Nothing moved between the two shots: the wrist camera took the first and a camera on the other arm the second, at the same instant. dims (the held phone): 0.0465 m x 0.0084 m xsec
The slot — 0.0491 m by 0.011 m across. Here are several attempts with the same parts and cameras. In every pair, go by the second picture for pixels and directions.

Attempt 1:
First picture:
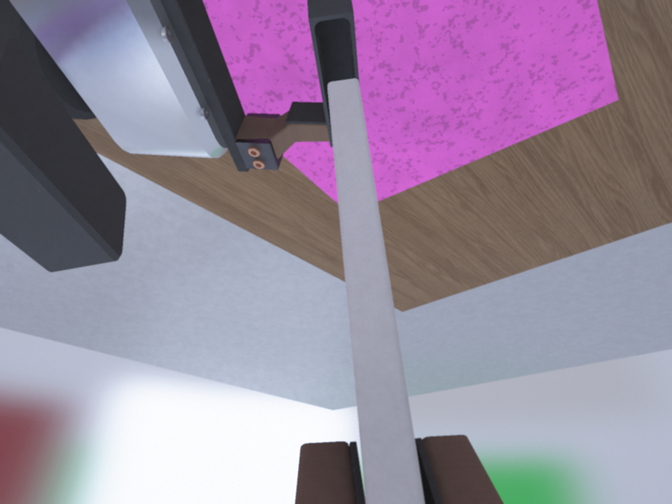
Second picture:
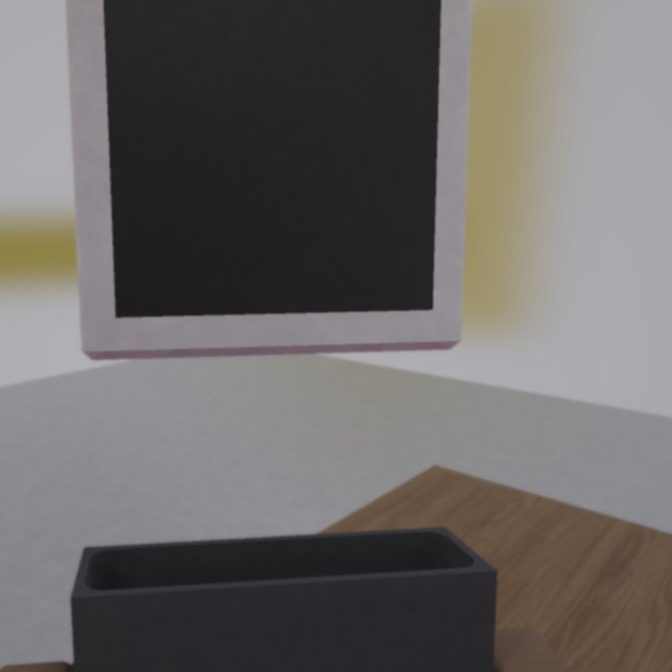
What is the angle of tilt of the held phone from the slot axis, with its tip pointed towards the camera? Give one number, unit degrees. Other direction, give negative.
0
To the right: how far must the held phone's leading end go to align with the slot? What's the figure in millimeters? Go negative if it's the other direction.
0.8
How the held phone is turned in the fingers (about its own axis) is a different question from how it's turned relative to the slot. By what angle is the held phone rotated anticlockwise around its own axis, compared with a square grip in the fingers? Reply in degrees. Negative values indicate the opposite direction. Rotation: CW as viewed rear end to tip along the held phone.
10
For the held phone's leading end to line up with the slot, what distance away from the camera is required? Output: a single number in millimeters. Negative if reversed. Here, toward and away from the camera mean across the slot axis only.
-1.0
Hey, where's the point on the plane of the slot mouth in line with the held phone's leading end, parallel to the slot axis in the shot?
(272, 554)

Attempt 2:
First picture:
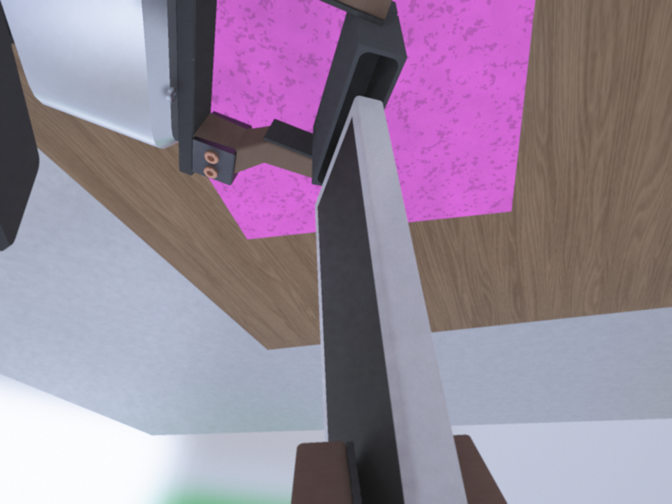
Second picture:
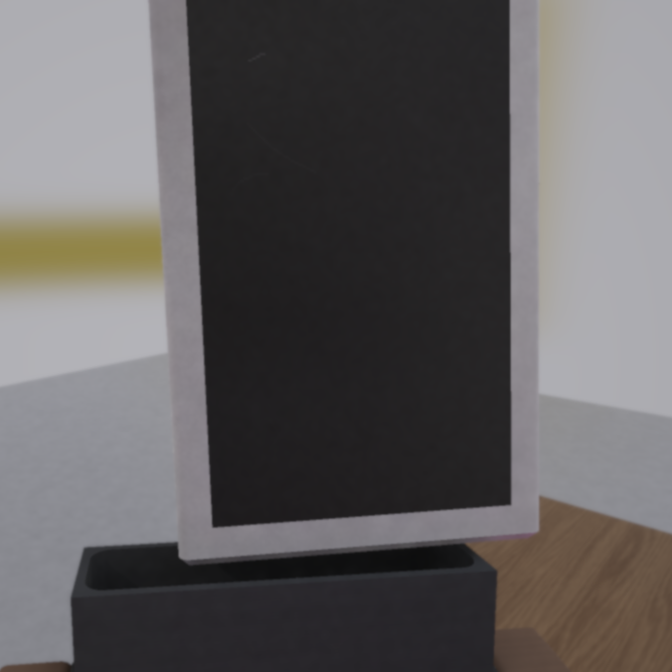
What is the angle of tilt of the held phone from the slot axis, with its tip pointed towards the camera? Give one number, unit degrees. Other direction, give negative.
2
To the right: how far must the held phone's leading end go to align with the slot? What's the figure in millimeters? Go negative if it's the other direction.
-9.8
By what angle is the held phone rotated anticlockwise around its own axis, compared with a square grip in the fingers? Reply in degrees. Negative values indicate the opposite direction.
-14
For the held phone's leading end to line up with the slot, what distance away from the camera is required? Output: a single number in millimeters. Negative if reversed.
-3.3
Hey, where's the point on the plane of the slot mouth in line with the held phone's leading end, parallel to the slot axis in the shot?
(354, 551)

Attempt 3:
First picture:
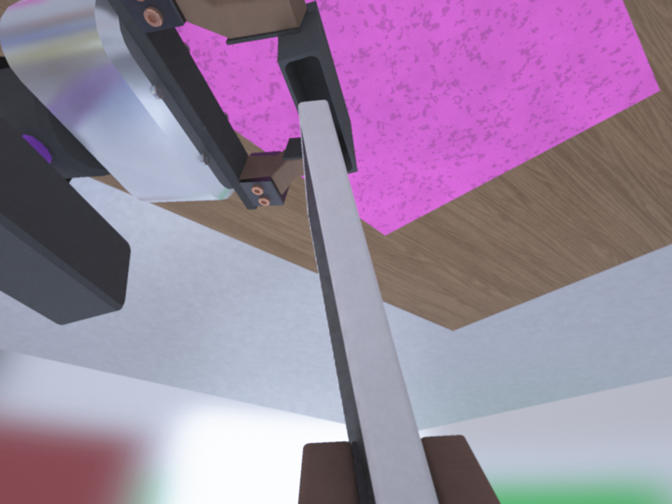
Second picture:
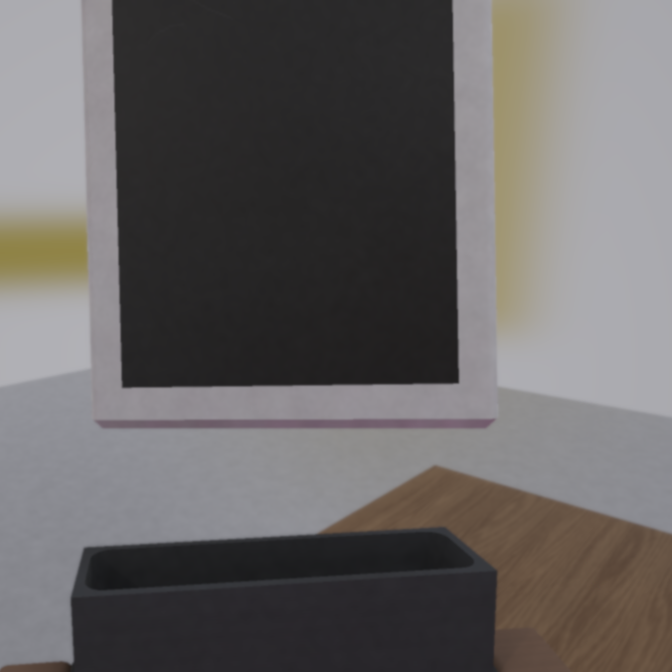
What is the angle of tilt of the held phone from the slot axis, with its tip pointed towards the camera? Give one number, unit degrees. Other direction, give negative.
6
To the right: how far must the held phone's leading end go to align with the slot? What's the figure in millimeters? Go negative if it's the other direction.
-0.8
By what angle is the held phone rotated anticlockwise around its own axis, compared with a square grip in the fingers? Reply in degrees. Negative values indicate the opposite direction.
3
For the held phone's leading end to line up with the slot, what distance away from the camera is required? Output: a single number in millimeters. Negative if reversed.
3.1
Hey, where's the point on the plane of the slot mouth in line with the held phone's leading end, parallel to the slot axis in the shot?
(285, 569)

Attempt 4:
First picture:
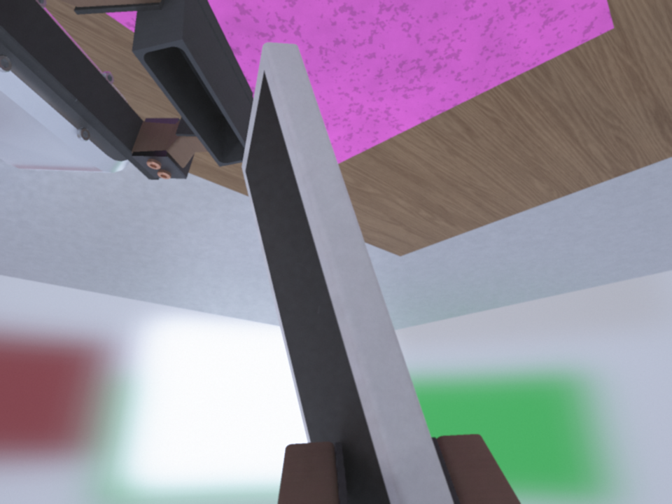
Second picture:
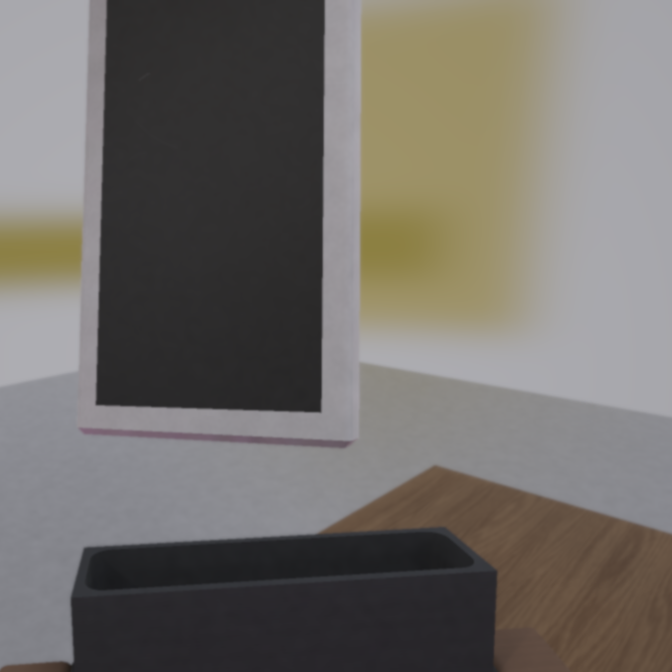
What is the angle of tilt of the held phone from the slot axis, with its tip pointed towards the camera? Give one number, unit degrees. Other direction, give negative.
10
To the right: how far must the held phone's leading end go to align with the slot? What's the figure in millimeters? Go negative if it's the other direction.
9.8
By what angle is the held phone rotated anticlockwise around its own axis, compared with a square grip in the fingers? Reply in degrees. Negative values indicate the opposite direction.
-14
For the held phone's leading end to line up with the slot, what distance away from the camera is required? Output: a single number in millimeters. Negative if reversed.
-19.9
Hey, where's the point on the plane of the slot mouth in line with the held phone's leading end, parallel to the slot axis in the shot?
(210, 502)
